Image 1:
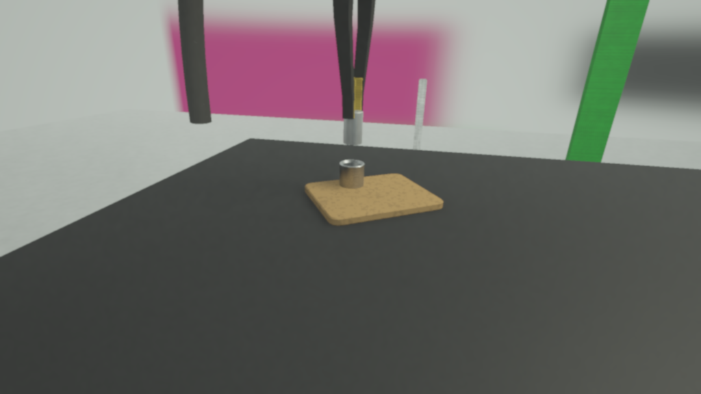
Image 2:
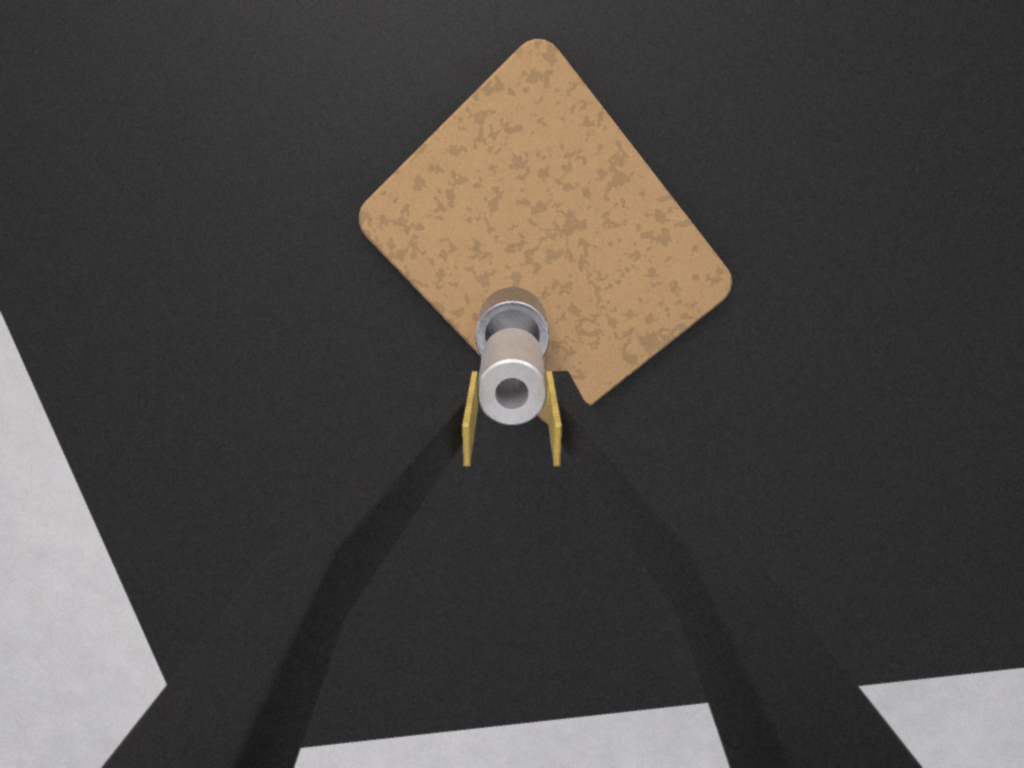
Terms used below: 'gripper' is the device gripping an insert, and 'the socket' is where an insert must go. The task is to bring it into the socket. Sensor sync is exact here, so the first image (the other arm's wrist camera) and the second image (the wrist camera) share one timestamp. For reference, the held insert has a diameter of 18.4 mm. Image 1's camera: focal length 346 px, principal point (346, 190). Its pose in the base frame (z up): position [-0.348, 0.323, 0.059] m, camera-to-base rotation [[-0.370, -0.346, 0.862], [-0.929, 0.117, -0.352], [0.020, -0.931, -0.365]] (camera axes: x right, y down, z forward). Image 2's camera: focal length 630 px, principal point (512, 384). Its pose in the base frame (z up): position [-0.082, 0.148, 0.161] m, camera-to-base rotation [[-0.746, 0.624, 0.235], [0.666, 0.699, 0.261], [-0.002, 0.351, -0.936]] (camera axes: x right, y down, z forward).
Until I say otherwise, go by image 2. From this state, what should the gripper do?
It's lined up and straight, so push it straight in.
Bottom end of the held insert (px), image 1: (352, 142)
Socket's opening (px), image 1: (352, 163)
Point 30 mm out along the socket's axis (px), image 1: (352, 133)
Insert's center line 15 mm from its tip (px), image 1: (353, 127)
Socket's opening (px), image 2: (512, 338)
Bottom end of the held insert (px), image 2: (512, 357)
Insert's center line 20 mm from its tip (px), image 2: (512, 379)
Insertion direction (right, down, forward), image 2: [0.00, -0.35, 0.94]
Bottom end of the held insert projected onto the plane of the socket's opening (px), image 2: (512, 337)
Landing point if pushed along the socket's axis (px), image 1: (352, 163)
